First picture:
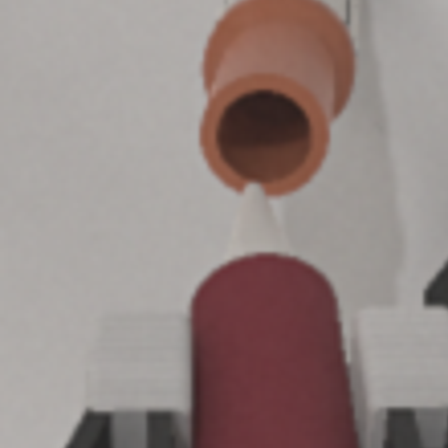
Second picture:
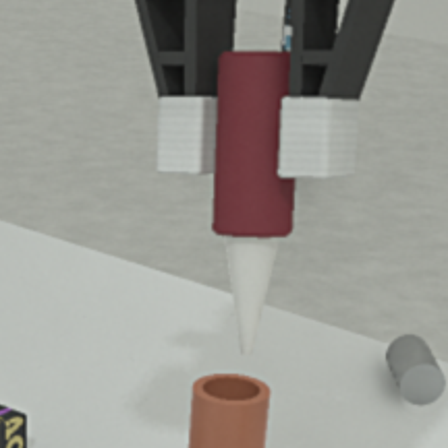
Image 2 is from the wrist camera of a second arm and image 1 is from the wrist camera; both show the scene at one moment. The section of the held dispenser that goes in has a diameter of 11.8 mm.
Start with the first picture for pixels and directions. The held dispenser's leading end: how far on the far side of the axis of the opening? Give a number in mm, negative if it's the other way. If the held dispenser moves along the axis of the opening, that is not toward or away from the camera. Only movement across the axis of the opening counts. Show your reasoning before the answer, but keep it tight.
The first picture: tip at (253, 190), opening at (264, 136)
The second picture: tip at (246, 353), opening at (231, 388)
Let g be the gap along the axis, d the offset away from the first picture's camera, and s the offset to the right in the first picture
s ≈ 0.1 mm
In the first picture it looks 6.8 mm out along the axis: 0.31 g + 0.95 d = 6.8
In the second picture it looks 7.8 mm out along the axis: 0.92 g + 0.34 d + 0.21 s = 7.8
Solving: g = 6.6 mm, d = 5.0 mm
=> +5.0
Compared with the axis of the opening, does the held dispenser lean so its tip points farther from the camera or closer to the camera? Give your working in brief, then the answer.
Tip at (253, 190)
30 mm back along its center line: (265, 333)
If it were straight, that would be at (233, 284)
The difference has a component of 44.0 px farther from the camera
At about 8.21 px/mm, that's 44.0 / 8.21 = 5.4 mm
Its rear end leans asin(5.4 / 30) = 10° that way, so its tip points closer to the camera
=> closer
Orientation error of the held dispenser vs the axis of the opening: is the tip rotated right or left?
left
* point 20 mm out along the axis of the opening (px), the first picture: (252, 189)
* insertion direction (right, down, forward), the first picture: [0.13, -0.47, 0.87]
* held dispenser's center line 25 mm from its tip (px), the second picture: (251, 238)
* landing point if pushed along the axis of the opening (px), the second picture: (243, 381)
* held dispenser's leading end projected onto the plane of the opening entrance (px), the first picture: (257, 173)
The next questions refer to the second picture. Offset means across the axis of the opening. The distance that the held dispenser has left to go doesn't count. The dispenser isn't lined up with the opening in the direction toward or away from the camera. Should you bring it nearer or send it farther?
Nearer
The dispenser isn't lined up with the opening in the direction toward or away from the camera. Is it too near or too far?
Too far
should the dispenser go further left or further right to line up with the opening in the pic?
further left
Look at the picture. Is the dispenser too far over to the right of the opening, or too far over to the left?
right
